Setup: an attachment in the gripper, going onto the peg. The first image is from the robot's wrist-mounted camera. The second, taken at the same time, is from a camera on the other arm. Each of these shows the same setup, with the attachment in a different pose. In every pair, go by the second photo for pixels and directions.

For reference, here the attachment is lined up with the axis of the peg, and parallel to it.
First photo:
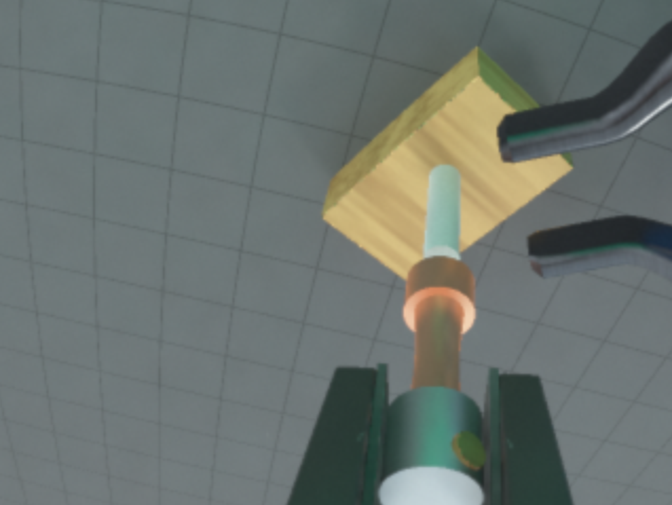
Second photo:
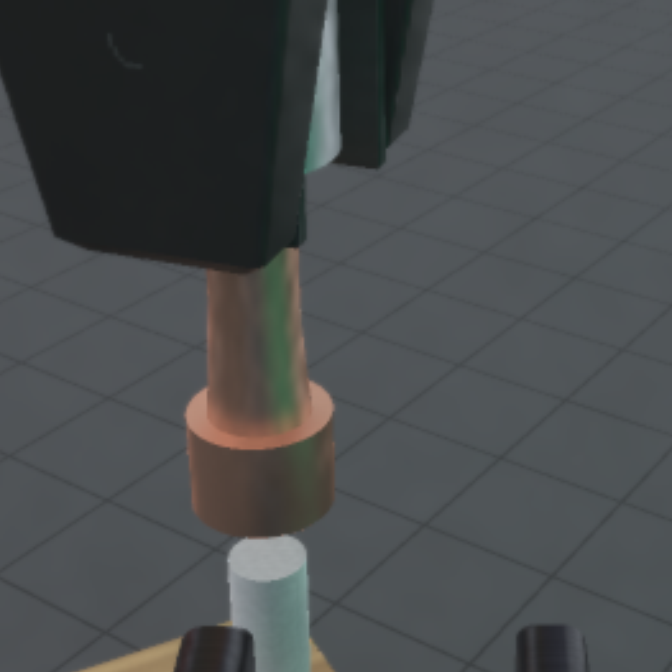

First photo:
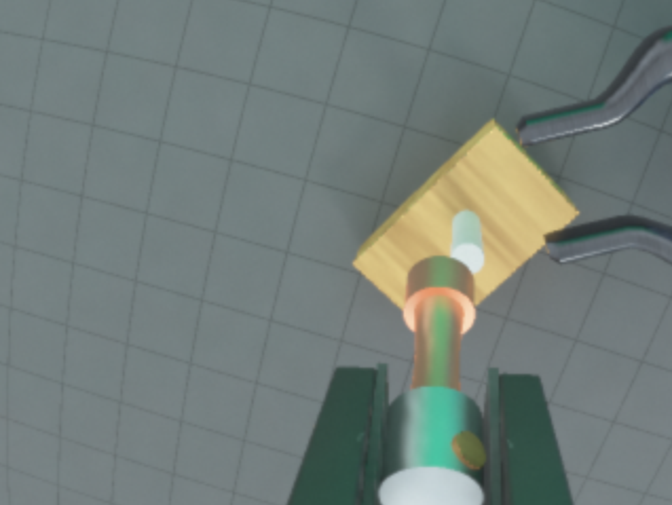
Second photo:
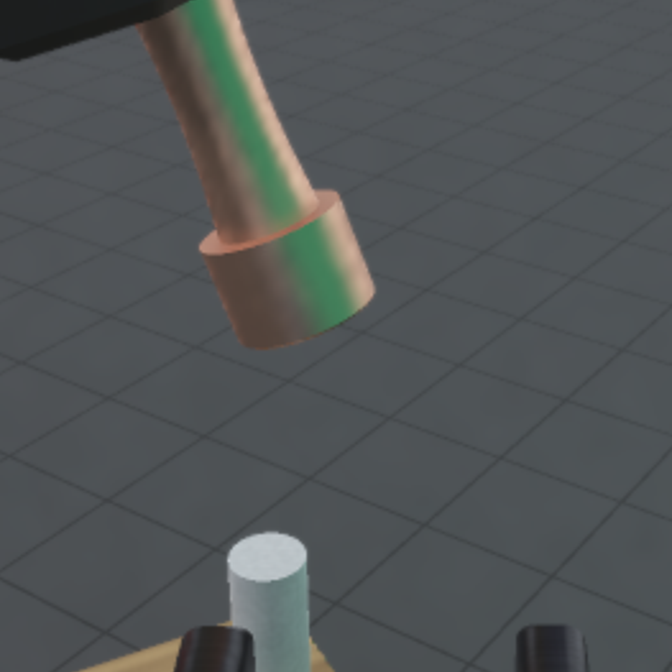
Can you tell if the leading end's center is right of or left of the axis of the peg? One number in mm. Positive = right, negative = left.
+5
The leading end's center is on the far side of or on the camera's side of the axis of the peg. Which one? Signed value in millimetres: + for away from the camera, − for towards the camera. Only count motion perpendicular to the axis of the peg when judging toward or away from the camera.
+4
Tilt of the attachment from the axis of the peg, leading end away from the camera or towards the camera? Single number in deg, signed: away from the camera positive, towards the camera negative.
-8.7
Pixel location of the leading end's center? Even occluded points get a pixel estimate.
(307, 315)
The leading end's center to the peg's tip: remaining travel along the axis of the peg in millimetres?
23 mm
